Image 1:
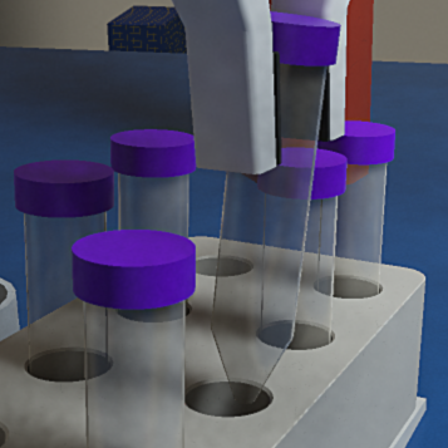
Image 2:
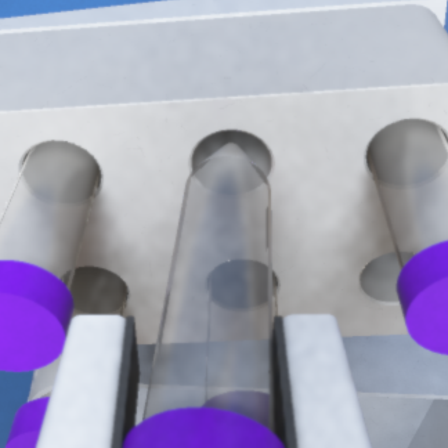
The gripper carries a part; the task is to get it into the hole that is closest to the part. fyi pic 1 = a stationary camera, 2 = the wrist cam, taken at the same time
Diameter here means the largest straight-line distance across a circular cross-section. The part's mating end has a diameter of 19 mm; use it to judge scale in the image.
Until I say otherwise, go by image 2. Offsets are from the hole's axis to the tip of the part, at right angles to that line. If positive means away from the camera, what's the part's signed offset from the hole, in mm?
-4.4 mm
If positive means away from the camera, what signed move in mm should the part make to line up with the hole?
+4.4 mm
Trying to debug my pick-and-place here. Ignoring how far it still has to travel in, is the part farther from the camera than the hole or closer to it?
Closer
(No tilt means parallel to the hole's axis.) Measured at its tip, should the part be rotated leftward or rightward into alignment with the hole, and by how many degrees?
Leftward, 3°
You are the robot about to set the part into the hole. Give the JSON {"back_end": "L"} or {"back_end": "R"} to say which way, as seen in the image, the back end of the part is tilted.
{"back_end": "L"}
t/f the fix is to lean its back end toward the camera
false
